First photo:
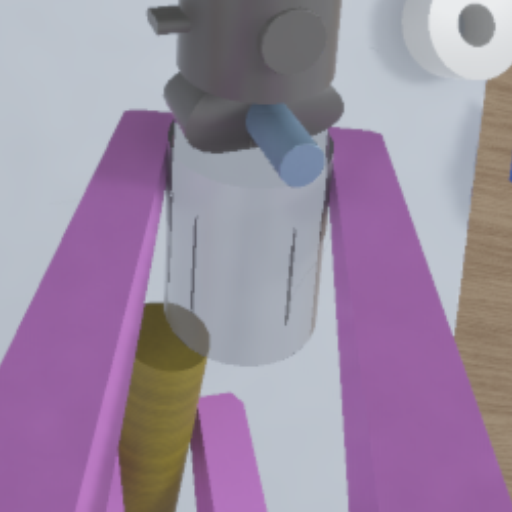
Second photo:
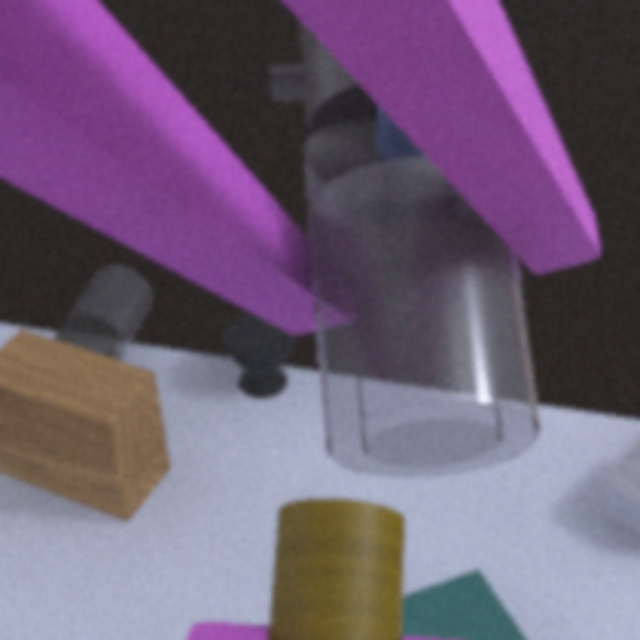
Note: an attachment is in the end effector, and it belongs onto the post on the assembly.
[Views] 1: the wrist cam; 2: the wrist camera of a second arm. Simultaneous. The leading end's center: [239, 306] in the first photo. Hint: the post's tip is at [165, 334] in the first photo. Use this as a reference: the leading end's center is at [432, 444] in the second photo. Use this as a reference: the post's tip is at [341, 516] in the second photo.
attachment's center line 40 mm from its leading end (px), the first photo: [257, 23]

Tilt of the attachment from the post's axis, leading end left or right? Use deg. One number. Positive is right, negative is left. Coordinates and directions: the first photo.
7

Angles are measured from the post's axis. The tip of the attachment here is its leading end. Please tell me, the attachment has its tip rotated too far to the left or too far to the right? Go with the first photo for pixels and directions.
Too far to the right.
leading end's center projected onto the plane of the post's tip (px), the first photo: [230, 347]
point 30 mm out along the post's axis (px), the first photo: [204, 134]

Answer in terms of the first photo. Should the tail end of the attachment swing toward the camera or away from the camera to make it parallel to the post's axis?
away

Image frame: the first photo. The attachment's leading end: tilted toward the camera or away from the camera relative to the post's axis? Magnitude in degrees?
away, 2°
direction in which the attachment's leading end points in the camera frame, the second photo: [0.03, 0.90, -0.44]
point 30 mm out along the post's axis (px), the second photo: [357, 231]
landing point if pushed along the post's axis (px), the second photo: [430, 512]
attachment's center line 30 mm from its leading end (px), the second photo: [402, 167]

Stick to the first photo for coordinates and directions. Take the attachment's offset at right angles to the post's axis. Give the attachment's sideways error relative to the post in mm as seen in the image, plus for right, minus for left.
+8.6 mm

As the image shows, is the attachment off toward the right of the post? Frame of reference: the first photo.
Yes
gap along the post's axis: 6.5 mm

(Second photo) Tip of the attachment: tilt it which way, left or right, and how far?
7° to the left

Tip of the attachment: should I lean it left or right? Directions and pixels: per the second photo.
Left.

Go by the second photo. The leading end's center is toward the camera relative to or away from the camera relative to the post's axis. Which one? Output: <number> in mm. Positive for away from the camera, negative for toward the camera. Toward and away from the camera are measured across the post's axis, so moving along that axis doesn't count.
-3.1

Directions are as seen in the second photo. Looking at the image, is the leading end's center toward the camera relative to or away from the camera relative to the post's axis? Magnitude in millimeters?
toward, 3.1 mm
